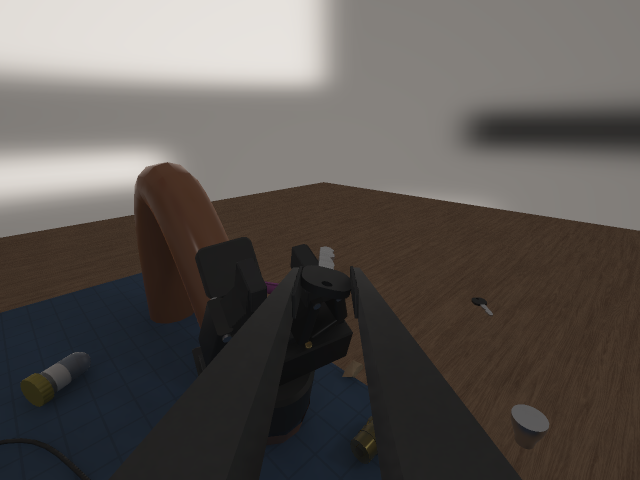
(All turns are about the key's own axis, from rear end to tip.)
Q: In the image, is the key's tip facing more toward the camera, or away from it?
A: away
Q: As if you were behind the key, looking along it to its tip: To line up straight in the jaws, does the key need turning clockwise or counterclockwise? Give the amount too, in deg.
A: 15° counterclockwise
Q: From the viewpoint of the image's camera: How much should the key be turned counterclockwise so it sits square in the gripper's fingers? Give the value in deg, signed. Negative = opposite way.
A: +15
